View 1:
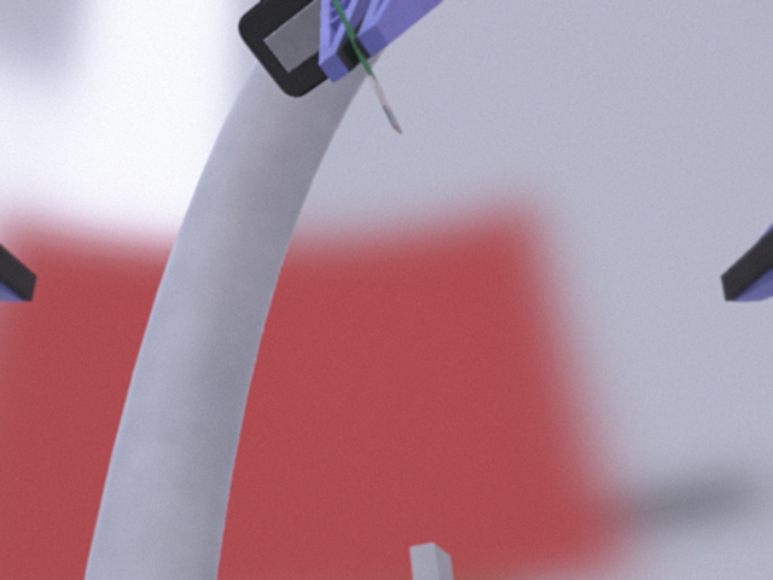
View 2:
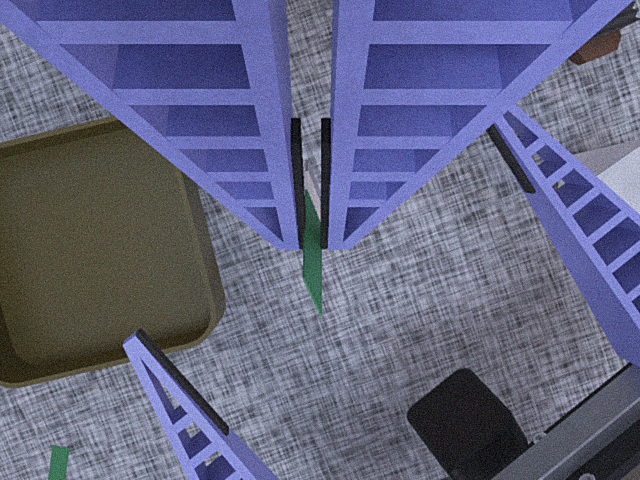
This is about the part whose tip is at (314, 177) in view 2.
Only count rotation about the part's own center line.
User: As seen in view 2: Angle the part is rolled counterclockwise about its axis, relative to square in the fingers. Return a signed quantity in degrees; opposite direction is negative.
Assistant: 17.5
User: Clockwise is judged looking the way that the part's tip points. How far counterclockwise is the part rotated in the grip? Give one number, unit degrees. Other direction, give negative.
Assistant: 17.5
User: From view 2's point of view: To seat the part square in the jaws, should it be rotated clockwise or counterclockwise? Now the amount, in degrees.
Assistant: Clockwise, 17.5°
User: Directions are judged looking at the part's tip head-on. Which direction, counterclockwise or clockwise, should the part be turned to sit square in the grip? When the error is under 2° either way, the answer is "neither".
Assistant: Counterclockwise
